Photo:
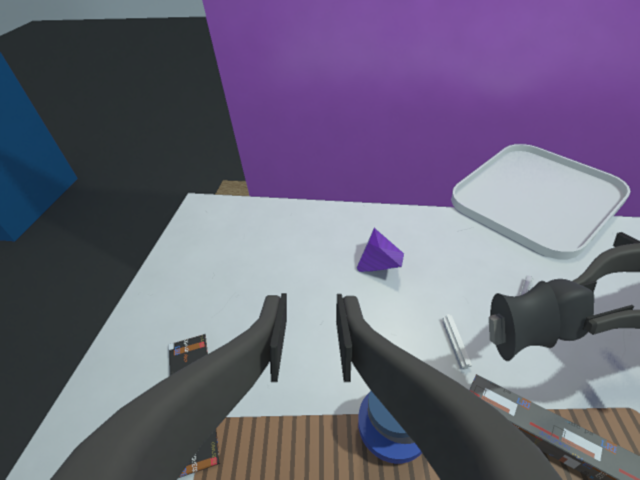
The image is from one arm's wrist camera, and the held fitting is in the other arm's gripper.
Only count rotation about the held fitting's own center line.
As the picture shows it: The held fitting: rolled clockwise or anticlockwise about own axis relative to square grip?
Anticlockwise
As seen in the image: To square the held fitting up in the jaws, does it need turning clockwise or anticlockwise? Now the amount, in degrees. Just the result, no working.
Clockwise, 12.5 deg
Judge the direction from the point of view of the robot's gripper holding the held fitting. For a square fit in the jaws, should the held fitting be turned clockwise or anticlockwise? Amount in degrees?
Anticlockwise, 12.5 deg
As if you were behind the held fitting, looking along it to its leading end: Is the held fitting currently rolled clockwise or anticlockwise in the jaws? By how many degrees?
Clockwise, 12.5 deg
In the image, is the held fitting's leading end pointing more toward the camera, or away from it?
Toward
